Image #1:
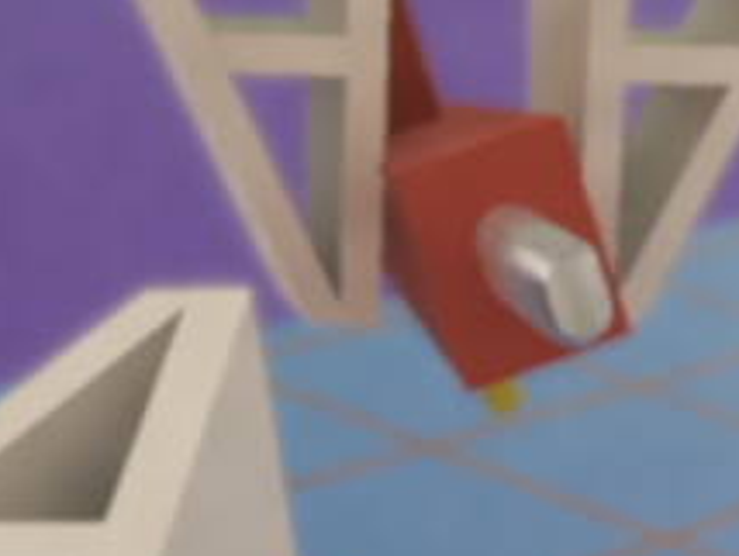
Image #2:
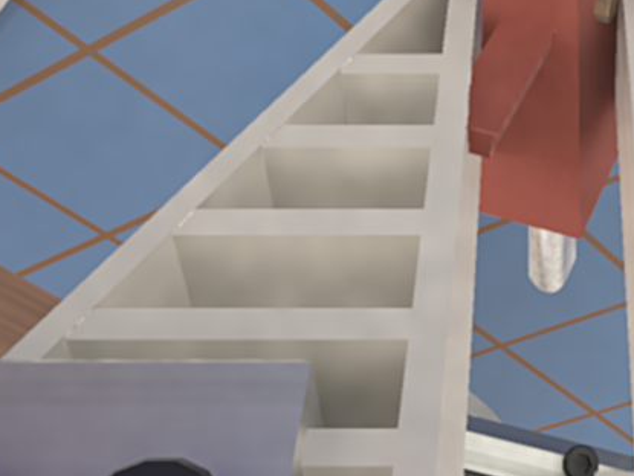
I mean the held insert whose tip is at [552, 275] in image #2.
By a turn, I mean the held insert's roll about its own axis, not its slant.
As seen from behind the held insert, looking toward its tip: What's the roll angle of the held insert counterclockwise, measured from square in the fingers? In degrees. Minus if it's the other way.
-20
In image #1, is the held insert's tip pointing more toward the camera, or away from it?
toward
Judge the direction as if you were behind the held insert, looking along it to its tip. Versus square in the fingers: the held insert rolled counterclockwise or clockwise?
clockwise
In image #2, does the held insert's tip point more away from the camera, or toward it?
away
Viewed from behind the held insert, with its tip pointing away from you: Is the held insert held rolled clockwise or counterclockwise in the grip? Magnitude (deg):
20° clockwise
